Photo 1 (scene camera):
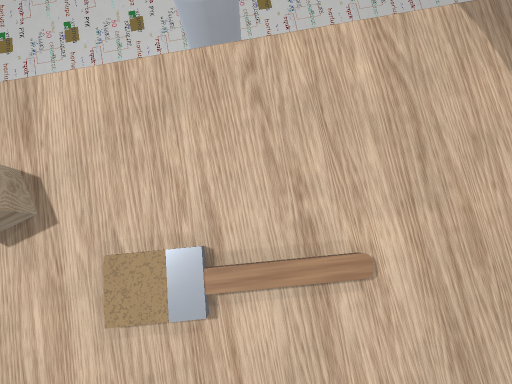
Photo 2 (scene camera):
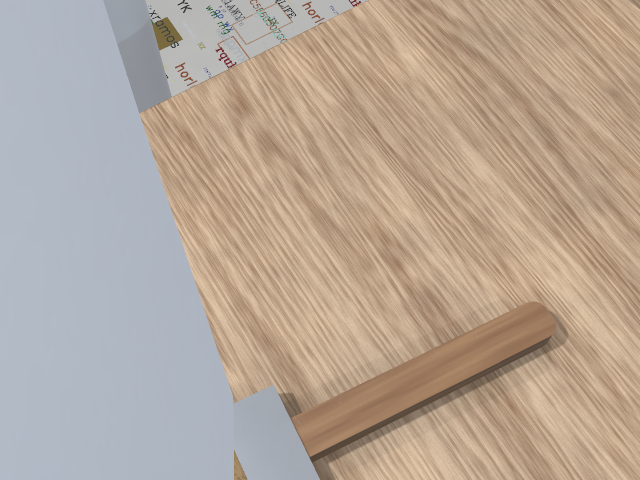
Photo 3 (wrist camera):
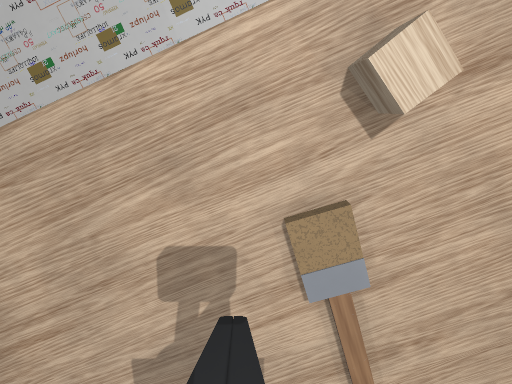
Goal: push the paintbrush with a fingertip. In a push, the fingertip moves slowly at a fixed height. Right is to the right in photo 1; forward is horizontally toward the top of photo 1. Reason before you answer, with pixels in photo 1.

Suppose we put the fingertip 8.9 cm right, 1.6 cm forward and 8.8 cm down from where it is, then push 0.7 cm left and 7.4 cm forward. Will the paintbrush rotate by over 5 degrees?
Center of mass: [210, 280]
Path: [246, 357] to [237, 250]
Looking along the push, its line passes 2.2 cm right of the center of mass.
Pushing on the right turns it counterclockwise.
Answer: Yes.
